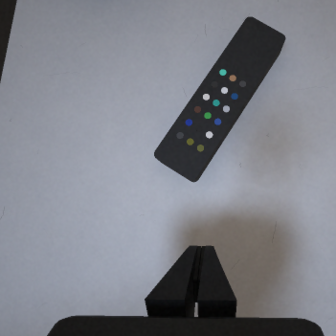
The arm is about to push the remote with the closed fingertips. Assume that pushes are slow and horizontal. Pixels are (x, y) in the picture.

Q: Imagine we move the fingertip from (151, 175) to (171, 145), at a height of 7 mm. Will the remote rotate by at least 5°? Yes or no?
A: No
